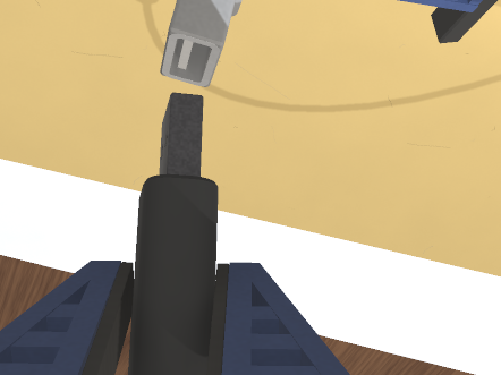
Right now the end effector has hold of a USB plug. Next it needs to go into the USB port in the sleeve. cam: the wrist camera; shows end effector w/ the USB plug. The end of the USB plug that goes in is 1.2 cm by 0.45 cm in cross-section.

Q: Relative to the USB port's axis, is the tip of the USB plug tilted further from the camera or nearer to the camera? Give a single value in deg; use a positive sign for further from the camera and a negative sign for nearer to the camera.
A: 0
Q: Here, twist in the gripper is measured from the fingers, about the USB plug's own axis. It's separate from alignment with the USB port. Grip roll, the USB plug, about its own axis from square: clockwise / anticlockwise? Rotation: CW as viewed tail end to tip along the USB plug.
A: Clockwise
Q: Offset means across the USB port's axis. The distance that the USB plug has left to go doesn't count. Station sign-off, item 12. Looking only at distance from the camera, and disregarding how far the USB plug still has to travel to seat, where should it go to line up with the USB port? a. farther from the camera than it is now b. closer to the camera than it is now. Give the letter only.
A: a
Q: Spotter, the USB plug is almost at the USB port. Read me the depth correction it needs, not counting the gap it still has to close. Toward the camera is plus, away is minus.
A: -3.2 mm
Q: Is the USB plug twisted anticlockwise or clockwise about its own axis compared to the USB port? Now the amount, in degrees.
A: 1° clockwise
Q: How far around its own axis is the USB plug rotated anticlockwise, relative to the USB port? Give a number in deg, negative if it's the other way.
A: -1
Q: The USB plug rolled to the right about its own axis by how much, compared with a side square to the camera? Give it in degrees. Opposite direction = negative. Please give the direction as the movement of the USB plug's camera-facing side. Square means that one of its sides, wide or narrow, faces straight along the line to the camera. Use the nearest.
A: +6
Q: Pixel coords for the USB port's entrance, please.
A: (189, 61)
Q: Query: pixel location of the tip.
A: (181, 109)
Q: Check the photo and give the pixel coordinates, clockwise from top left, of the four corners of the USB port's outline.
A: (177, 37), (212, 47), (200, 83), (168, 74)
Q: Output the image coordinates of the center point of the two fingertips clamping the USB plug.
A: (175, 283)
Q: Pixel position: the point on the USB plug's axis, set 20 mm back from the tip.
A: (175, 246)
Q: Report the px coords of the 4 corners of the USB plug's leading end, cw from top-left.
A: (171, 91), (203, 94), (191, 125), (161, 123)
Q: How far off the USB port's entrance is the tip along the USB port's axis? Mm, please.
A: 9.3 mm
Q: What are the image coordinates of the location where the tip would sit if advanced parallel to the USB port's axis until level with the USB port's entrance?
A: (197, 53)
